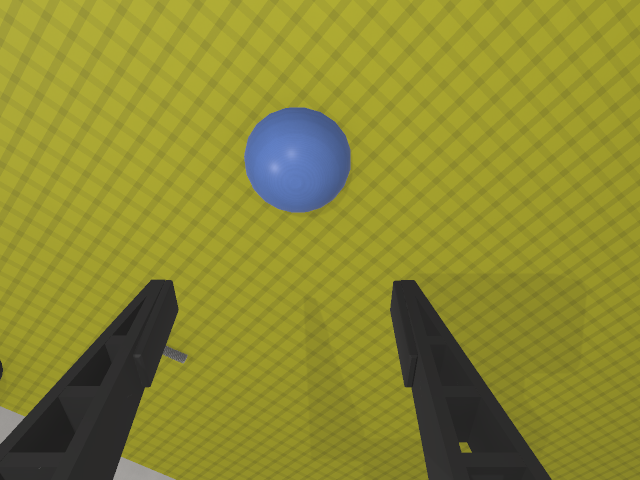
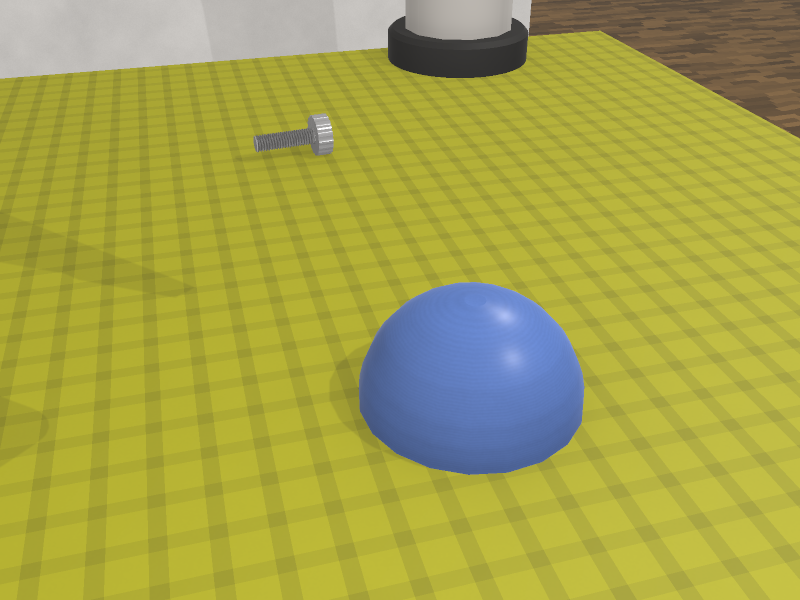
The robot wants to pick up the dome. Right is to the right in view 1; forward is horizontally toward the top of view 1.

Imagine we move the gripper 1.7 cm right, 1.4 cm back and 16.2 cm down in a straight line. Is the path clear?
No
